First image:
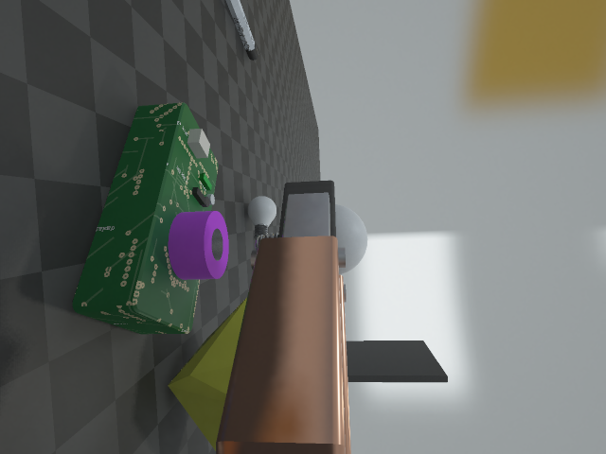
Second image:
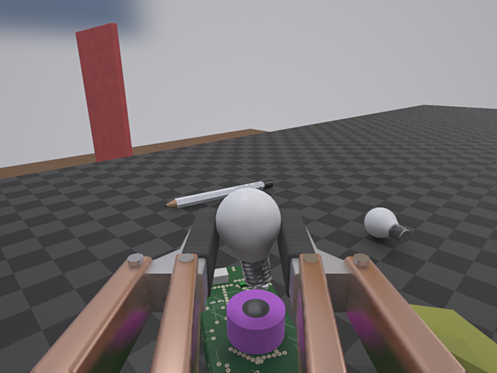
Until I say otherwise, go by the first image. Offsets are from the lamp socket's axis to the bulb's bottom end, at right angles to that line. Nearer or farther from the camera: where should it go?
farther
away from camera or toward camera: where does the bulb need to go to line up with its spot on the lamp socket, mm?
away from camera, 1.4 mm
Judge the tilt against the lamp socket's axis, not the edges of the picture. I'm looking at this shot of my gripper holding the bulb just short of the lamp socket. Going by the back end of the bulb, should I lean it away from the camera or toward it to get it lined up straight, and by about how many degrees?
Away from the camera, 6°
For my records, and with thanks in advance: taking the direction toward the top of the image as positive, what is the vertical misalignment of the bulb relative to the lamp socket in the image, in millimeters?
-2.8 mm
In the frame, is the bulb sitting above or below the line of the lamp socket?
Below
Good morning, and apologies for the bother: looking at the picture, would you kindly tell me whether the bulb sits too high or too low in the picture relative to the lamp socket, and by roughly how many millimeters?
Too low, by 2.8 mm
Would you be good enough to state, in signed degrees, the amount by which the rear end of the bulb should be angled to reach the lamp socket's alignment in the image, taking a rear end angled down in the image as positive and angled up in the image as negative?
+7°
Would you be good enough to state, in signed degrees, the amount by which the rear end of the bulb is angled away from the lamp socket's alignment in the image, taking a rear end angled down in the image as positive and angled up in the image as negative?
-7°
